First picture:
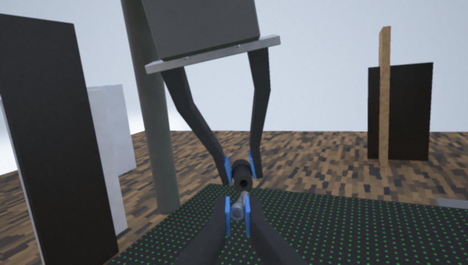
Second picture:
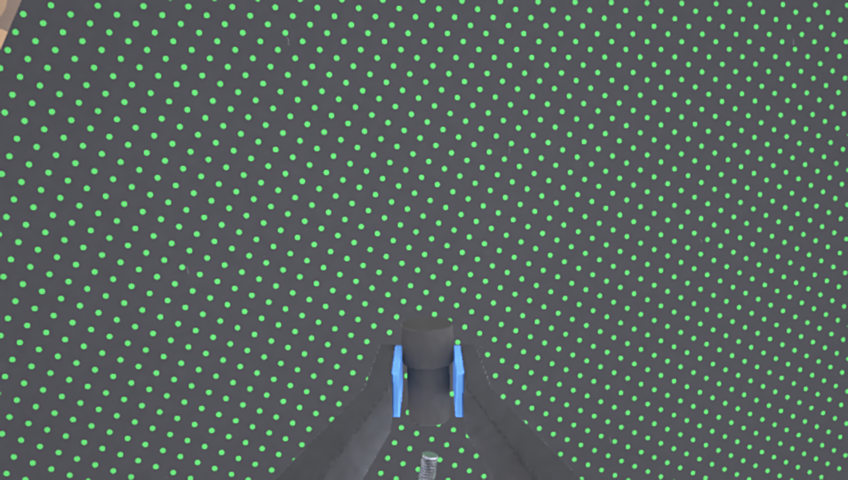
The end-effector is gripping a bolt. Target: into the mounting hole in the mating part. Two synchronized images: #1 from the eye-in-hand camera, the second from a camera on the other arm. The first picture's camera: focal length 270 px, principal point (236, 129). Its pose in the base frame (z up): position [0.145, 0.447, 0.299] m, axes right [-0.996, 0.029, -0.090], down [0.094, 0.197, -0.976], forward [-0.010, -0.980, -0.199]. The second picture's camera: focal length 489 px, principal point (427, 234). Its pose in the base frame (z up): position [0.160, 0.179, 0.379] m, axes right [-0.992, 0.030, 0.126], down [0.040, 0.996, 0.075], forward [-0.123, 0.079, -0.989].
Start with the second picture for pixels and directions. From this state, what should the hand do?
Tilt the bolt's rear end 10.8° to the right and 8.7° further from the camera, pivoting on its tip. Shift the bolt 1.9 mm nearer to the camera. Then guide it straight in.
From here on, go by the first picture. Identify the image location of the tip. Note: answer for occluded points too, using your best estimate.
(245, 195)
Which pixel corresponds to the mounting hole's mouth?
(243, 183)
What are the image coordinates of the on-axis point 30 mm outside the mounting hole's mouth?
(246, 202)
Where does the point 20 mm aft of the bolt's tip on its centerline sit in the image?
(240, 205)
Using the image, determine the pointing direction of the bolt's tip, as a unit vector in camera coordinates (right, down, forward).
[0.18, -0.11, 0.98]
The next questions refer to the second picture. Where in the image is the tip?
(430, 454)
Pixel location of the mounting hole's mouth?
(429, 416)
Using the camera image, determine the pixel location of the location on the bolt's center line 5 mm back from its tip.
(427, 469)
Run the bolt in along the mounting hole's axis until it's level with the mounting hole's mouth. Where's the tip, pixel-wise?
(429, 413)
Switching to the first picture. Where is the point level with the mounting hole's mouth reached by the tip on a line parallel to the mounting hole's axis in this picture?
(243, 186)
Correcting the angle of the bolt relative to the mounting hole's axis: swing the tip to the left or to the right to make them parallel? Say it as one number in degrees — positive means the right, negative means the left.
-11.4
